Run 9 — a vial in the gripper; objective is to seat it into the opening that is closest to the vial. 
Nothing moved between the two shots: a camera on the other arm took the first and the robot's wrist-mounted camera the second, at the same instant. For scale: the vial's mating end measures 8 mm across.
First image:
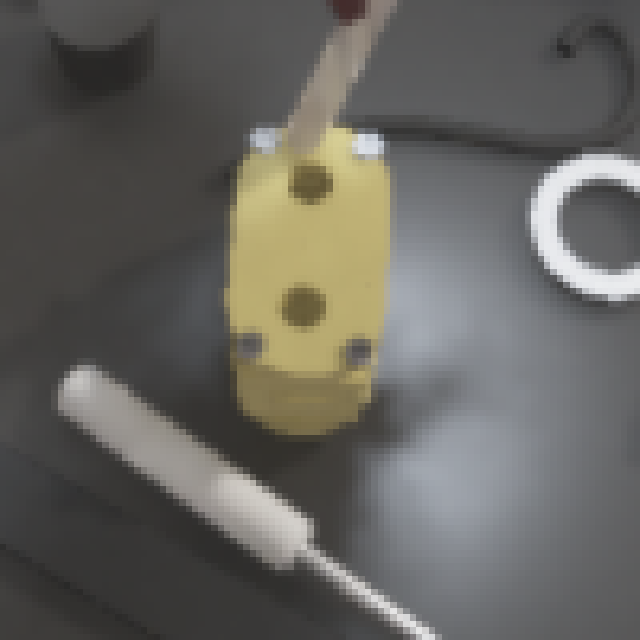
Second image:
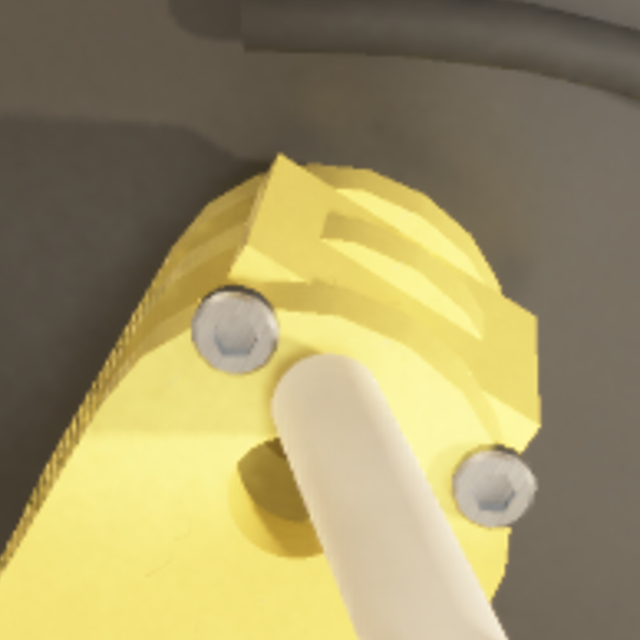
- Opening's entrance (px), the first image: [310, 183]
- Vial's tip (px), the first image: [302, 140]
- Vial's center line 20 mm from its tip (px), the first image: [327, 88]
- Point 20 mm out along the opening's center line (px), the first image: [312, 138]
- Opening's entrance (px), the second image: [293, 498]
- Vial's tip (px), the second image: [324, 400]
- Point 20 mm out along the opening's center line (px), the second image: [267, 615]
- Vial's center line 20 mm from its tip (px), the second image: [379, 522]
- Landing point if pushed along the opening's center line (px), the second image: [327, 387]
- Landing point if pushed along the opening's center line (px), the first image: [301, 146]
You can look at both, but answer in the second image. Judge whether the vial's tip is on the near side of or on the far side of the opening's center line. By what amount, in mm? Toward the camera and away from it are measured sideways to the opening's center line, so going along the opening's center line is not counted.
9.2 mm to the near side
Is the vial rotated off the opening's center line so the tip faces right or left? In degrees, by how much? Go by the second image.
14.5 degrees left
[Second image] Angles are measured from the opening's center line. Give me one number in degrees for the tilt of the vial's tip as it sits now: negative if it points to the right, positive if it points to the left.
+14.5°
